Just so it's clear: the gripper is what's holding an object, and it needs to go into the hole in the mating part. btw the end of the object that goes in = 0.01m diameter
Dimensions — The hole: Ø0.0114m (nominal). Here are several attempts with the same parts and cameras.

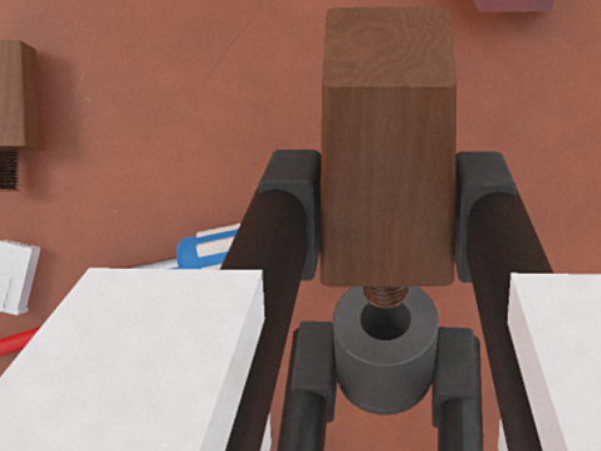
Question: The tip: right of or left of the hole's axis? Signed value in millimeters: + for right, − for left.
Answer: 0.0

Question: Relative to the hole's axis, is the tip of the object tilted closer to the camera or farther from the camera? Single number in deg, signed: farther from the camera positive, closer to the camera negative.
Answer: 0

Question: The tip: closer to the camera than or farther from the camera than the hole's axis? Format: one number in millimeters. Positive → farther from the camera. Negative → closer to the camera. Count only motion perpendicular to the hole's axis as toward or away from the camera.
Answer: 0.0
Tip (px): [385, 290]

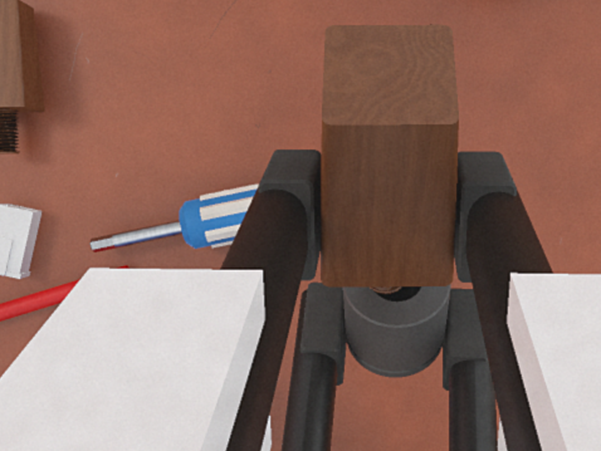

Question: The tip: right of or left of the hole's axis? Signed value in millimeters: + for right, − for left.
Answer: -2.4

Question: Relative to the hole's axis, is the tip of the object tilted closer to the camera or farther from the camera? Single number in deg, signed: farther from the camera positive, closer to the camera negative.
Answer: 6

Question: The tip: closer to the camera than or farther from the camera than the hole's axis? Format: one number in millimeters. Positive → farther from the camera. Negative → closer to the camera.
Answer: 0.1
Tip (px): [385, 274]

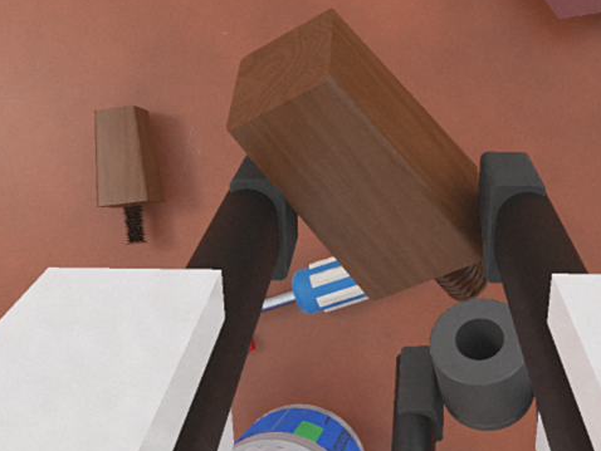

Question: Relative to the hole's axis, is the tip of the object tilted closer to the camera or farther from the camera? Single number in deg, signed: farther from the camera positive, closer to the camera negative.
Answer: -3

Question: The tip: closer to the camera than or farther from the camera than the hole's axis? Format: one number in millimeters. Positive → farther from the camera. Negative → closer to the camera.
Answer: -2.1
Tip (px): [469, 282]

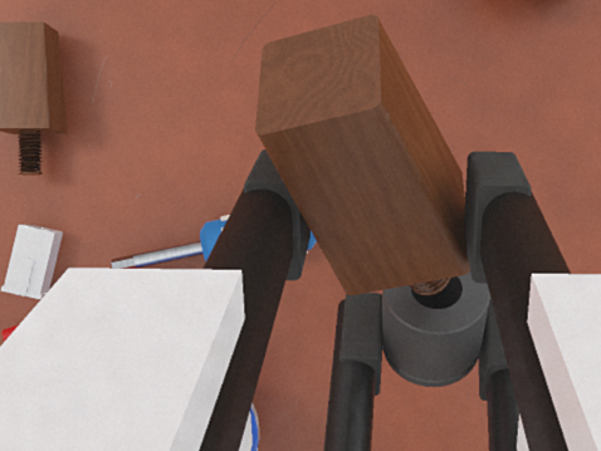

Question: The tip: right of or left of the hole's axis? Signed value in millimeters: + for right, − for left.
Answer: -1.7

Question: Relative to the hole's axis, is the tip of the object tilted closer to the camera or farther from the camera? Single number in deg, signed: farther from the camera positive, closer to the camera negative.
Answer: 8

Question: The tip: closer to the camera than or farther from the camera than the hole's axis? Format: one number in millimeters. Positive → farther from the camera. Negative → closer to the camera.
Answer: -0.9
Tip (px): [429, 275]

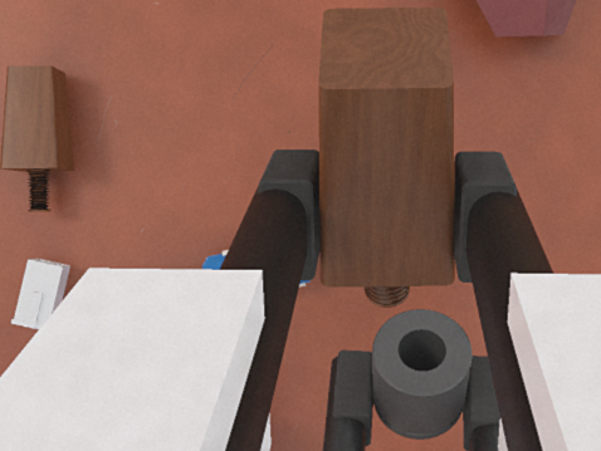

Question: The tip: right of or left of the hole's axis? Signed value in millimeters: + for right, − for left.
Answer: -8.4

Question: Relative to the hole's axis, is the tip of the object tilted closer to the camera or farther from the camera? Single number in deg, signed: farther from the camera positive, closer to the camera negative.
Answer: 0

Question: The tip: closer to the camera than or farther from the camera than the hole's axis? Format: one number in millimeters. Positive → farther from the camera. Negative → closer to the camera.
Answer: -0.6
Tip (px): [387, 289]

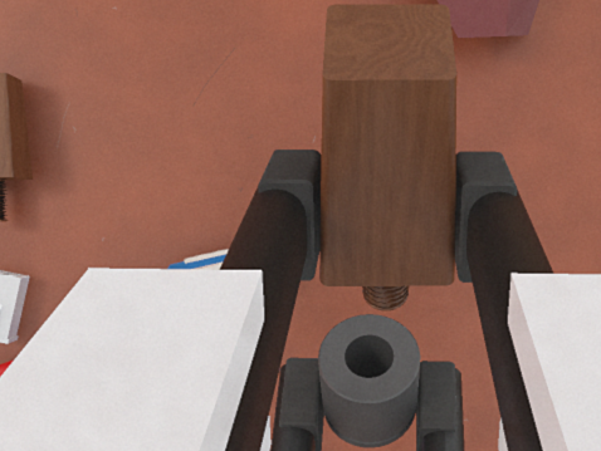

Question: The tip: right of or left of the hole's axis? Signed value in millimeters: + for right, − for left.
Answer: 3.7

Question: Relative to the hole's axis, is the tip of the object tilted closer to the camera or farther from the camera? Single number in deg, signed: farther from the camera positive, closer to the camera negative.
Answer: -1

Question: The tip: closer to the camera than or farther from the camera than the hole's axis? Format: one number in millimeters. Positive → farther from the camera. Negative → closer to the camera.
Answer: 2.1
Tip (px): [385, 293]

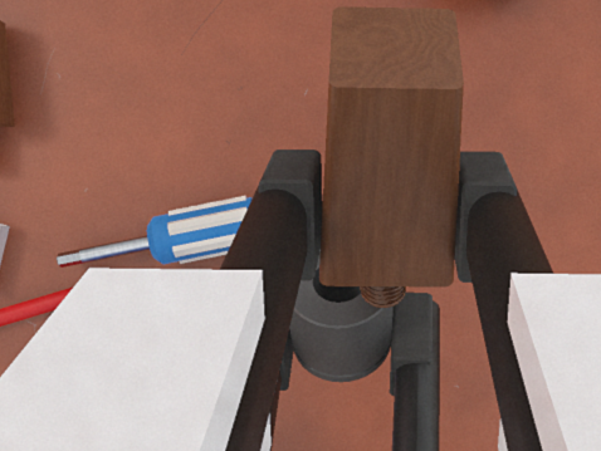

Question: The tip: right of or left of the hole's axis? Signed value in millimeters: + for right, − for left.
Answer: 9.3

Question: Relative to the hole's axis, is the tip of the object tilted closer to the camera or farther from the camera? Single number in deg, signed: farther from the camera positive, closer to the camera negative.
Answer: 0

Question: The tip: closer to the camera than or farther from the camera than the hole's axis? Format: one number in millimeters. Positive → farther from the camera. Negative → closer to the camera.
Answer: -3.1
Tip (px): [383, 289]

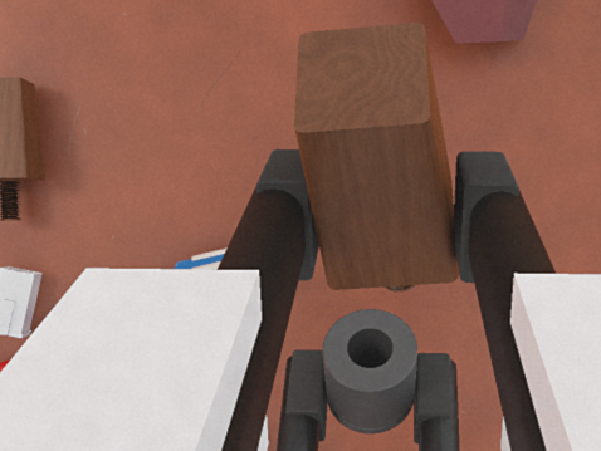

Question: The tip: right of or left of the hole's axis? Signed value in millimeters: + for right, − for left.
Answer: 6.6

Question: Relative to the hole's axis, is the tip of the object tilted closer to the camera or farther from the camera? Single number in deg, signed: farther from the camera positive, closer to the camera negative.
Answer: 10

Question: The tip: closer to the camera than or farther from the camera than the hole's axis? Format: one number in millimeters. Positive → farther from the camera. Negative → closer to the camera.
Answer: -0.8
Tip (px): [399, 272]
